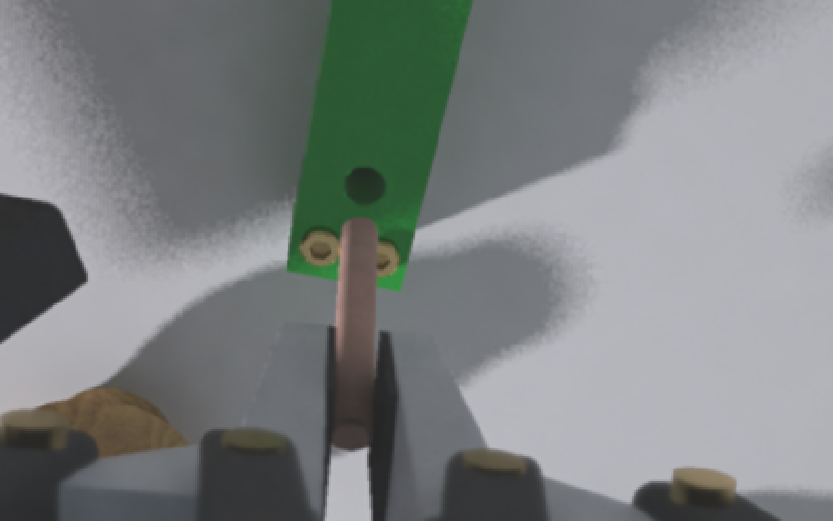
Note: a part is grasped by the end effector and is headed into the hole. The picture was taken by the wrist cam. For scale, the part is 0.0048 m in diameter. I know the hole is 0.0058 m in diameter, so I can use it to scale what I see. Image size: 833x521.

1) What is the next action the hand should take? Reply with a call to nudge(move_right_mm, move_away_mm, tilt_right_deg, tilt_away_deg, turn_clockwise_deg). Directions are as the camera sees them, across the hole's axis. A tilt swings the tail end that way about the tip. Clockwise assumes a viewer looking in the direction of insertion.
nudge(0.4, 0.0, 0, 0, 0)

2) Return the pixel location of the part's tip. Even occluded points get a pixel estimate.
[360, 231]

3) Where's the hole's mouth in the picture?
[364, 186]

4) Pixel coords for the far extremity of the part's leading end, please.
[359, 244]

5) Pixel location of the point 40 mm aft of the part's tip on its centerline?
[351, 419]

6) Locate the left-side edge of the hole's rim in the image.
[343, 185]

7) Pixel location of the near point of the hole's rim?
[365, 167]

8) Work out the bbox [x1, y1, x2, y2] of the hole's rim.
[343, 167, 385, 205]

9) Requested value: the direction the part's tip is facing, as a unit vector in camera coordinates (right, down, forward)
[0.01, -0.68, 0.73]

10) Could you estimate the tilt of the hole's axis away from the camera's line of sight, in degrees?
28°

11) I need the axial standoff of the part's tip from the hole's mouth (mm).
12.2 mm

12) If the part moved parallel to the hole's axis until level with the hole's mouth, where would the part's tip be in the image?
[361, 186]

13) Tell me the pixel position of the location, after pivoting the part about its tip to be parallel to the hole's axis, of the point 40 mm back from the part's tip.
[352, 419]
